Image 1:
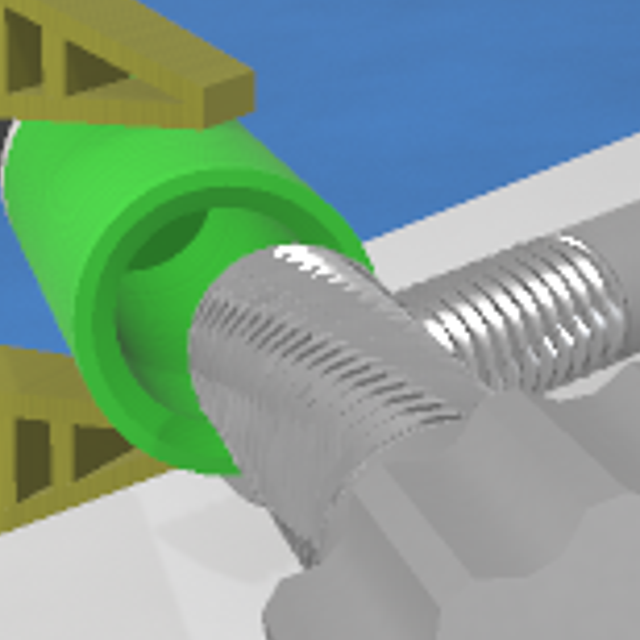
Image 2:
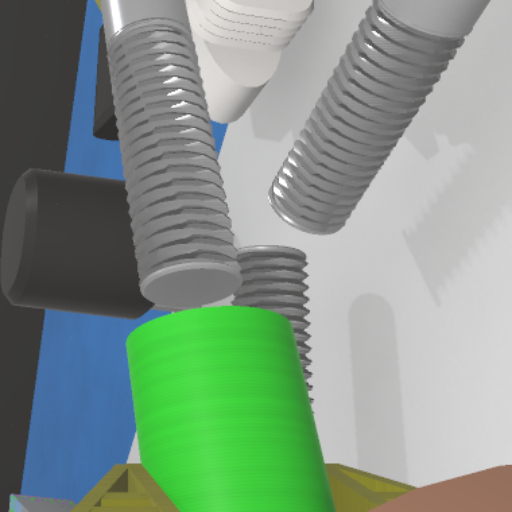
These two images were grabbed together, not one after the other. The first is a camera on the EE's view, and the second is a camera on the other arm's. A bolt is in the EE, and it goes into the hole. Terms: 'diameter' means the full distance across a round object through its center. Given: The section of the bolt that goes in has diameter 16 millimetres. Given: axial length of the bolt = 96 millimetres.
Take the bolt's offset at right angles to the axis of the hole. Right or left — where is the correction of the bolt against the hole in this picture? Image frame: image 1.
Left
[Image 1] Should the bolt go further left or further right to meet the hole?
left
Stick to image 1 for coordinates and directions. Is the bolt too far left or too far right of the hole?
right
